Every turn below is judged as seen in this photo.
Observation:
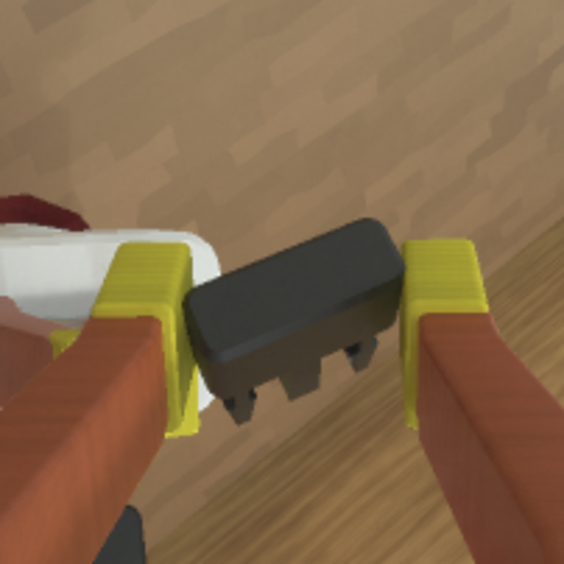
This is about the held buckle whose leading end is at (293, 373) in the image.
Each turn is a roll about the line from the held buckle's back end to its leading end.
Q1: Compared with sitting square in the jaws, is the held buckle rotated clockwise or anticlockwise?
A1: Anticlockwise
